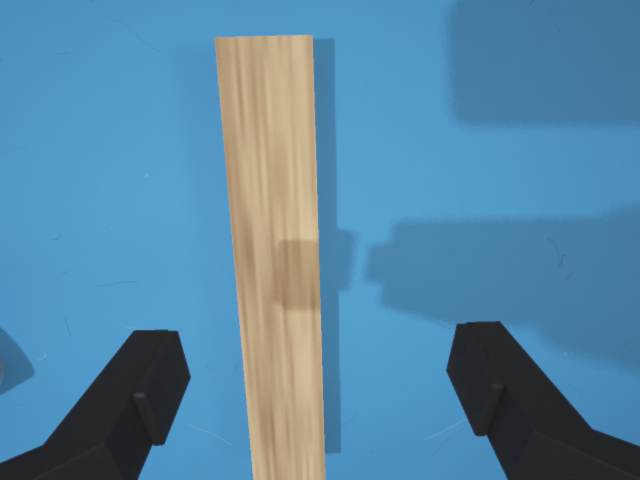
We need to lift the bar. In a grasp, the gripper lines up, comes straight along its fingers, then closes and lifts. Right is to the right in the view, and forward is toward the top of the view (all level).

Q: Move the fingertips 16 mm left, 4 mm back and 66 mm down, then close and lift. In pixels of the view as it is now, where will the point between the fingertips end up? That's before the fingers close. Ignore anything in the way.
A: (281, 278)

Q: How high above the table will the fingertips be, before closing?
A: 6 mm

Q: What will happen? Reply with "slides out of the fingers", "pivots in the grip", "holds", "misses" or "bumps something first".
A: holds
